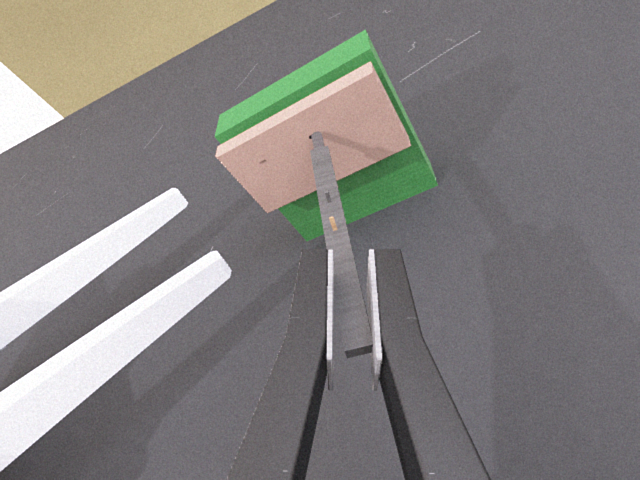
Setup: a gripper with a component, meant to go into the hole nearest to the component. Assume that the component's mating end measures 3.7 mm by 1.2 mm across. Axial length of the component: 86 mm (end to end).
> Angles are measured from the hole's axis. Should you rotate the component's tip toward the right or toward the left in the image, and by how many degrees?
Toward the right, 4°

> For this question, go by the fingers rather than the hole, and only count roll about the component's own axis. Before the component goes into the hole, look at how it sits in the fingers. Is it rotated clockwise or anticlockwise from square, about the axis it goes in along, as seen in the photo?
It's rotated anticlockwise from square.

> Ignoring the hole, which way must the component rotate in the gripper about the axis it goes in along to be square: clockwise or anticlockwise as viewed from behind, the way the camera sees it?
clockwise

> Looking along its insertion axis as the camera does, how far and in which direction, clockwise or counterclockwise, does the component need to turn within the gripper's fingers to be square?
It needs to turn 13° clockwise in the fingers.

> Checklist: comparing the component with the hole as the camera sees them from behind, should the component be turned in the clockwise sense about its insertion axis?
No

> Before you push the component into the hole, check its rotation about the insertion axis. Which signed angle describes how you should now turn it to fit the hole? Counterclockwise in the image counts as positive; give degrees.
+16°

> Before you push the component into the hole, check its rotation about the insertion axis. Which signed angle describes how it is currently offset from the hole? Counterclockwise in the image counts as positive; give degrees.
-16°

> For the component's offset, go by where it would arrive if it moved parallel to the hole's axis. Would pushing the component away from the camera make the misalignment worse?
No

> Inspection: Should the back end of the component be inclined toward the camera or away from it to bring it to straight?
The back end should be inclined 3° away from the camera.

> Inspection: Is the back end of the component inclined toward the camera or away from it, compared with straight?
The back end is inclined 3° toward the camera.

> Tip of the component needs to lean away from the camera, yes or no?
No

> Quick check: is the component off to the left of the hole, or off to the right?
It's off to the right.

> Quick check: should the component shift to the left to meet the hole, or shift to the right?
It should shift to the left.

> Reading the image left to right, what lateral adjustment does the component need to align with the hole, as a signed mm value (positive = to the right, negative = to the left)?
-0.7 mm
